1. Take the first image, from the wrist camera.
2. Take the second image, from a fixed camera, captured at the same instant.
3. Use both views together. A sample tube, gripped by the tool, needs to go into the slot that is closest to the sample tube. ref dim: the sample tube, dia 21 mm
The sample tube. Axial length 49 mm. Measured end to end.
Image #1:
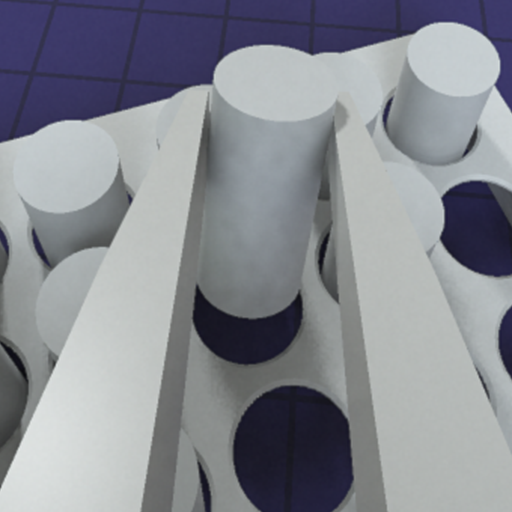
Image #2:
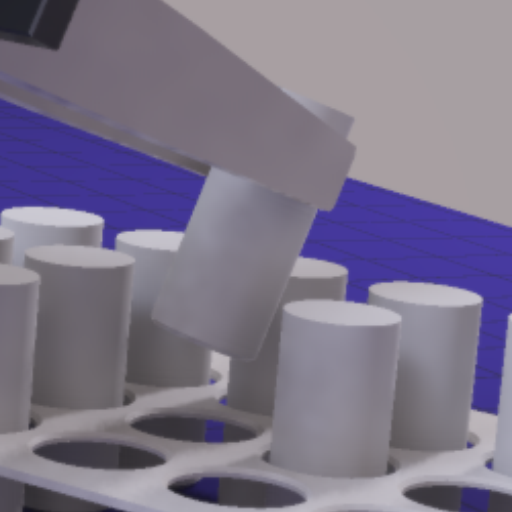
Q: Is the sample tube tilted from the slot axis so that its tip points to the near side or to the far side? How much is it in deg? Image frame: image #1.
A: Near side, 19 degrees
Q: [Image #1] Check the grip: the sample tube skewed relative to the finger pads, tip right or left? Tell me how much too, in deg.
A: Left, 6 degrees
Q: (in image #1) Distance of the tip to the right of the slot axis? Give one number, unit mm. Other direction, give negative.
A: -0.1
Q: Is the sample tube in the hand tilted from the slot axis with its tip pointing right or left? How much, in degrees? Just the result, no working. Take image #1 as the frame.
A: Left, 4 degrees
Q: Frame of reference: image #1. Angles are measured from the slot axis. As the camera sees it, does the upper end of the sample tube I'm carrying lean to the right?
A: Yes
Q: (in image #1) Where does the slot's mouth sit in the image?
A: (247, 304)
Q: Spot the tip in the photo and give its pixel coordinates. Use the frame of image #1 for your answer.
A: (248, 276)
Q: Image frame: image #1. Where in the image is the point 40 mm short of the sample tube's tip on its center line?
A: (270, 121)
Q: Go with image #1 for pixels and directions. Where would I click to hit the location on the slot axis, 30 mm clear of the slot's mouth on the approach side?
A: (250, 246)
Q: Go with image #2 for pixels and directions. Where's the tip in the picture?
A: (201, 342)
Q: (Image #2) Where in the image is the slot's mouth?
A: (194, 424)
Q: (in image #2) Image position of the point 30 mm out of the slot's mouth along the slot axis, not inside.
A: (208, 266)
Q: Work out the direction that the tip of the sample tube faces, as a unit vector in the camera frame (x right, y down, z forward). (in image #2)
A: [-0.38, 0.92, 0.08]
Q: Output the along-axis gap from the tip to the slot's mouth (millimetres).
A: 15.7 mm
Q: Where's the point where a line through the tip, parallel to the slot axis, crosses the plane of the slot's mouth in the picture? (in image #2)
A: (194, 424)
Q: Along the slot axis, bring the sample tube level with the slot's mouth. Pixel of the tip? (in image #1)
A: (246, 304)
